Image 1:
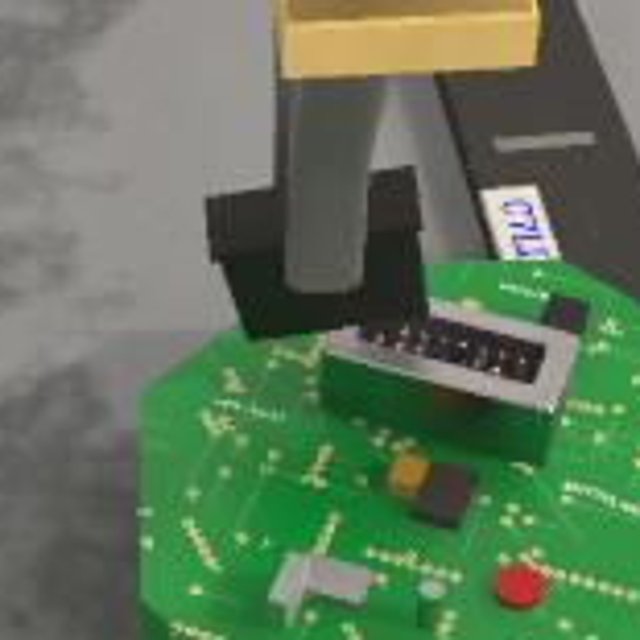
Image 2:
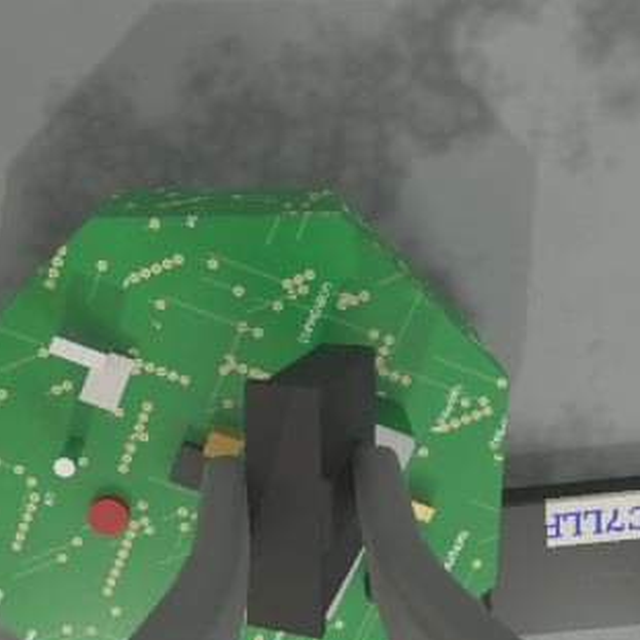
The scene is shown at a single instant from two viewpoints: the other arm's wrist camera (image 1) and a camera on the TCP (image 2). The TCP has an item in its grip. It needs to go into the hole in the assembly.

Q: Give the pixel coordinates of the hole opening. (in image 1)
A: (451, 342)

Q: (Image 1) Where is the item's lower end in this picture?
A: (335, 304)

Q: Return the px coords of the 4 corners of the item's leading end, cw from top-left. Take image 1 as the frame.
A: (242, 292), (423, 265), (430, 317), (247, 344)

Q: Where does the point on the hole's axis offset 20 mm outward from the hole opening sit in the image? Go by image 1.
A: (463, 240)

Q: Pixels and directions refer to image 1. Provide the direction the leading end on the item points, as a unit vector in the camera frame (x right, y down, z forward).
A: [0.16, 0.35, 0.92]

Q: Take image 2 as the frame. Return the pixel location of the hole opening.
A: (325, 517)

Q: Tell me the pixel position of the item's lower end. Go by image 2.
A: (347, 434)

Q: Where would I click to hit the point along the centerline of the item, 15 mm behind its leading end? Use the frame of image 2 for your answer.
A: (317, 469)

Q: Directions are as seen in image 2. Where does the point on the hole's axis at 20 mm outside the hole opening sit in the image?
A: (335, 604)

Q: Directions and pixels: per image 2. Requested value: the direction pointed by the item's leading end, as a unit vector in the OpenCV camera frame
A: [0.34, -0.06, 0.94]

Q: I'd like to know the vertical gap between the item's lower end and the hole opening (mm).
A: 5.4

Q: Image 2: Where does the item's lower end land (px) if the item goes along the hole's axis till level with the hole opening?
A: (344, 417)

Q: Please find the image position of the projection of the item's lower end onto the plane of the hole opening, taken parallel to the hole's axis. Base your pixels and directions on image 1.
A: (334, 331)

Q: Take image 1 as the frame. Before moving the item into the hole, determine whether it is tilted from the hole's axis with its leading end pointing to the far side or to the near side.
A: Far side

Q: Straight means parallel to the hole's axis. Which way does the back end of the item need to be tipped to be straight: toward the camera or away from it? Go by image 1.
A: The back end needs to be tipped away from the camera.

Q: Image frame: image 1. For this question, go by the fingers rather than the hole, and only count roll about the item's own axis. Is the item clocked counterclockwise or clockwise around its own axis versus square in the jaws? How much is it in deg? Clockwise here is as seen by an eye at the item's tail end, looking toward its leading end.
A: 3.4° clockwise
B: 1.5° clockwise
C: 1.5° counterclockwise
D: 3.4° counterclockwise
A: A

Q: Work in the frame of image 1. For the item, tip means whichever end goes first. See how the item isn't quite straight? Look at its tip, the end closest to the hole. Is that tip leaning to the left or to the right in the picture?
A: Right

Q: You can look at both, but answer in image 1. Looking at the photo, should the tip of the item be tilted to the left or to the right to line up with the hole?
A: To the left.

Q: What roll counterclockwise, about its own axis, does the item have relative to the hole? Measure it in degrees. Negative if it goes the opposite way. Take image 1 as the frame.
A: 24.1

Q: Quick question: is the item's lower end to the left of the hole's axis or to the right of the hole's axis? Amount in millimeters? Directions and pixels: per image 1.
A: 17.4 mm left

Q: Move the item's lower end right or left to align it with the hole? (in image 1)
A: Right

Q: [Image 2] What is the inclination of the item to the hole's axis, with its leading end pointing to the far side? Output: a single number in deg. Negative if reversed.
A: 12.6

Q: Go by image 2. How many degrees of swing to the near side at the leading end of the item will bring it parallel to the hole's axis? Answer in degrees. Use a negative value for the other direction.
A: 12.6
